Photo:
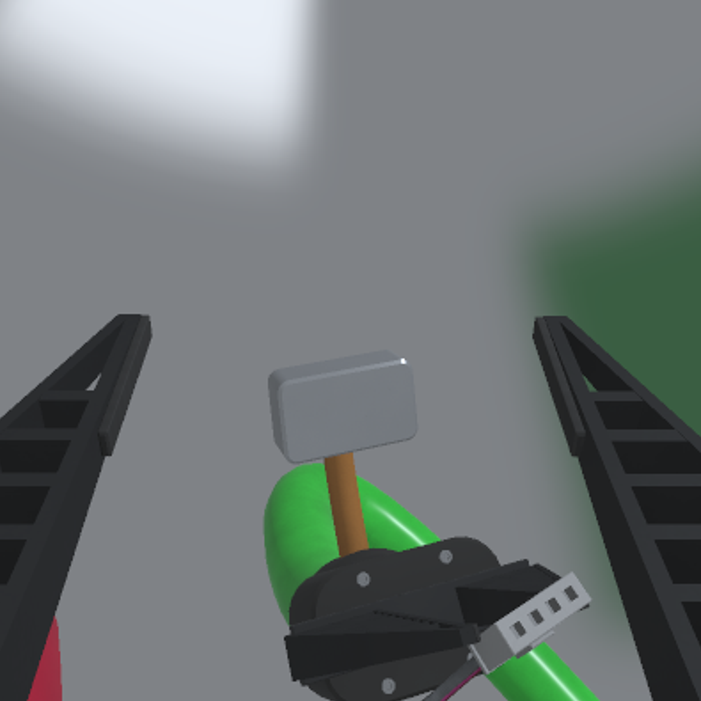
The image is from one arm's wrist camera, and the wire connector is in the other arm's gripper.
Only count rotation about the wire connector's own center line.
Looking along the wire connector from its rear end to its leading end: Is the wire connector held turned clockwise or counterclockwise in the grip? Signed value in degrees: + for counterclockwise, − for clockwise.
-14
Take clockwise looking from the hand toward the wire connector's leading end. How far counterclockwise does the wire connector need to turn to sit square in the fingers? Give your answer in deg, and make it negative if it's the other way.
14
